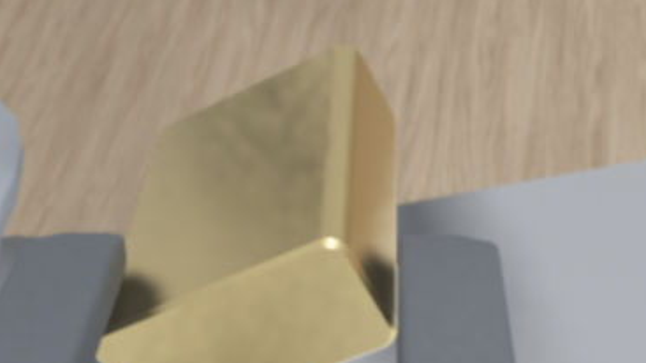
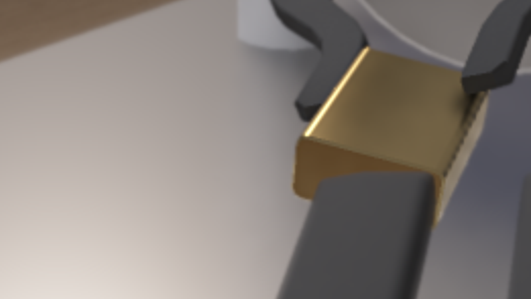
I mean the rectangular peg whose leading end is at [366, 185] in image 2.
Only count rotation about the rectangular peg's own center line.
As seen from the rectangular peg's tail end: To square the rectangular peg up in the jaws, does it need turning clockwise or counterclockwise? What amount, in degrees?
clockwise, 27°
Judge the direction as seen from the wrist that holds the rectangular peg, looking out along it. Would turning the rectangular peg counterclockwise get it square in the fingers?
no
